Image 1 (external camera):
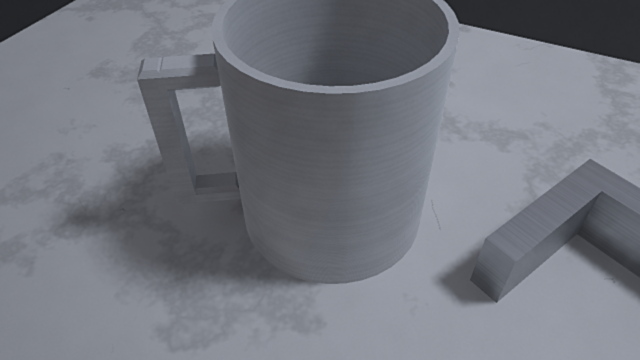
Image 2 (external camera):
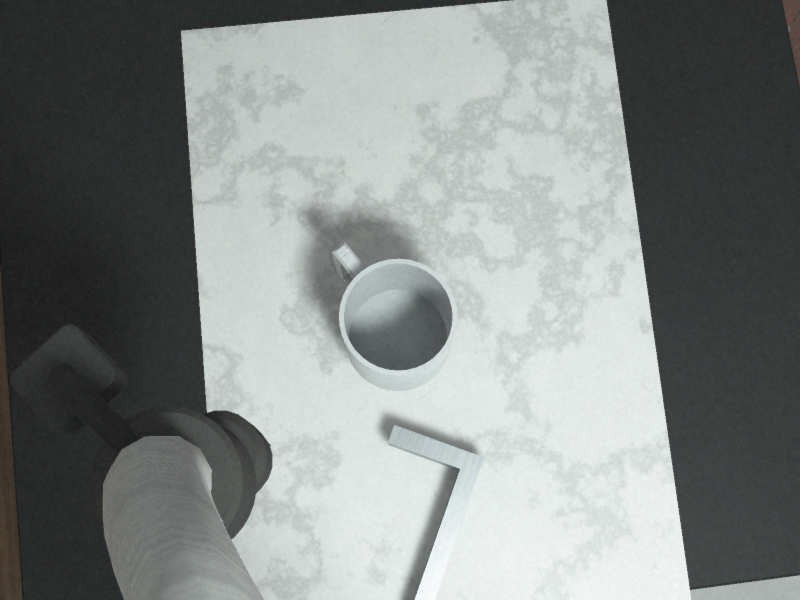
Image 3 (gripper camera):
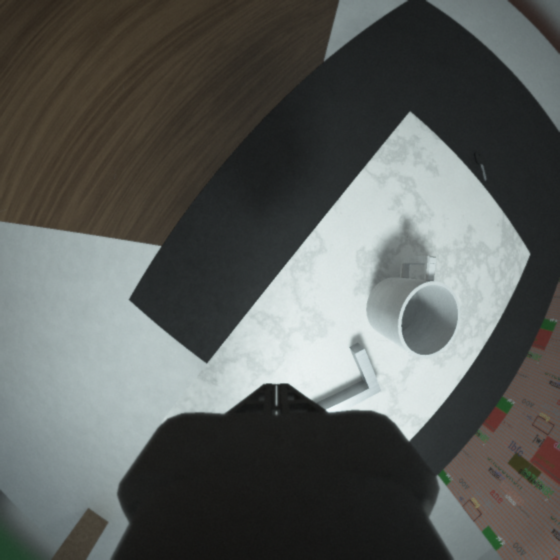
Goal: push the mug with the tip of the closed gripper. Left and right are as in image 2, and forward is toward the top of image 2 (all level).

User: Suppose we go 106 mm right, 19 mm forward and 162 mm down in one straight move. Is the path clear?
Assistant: Yes
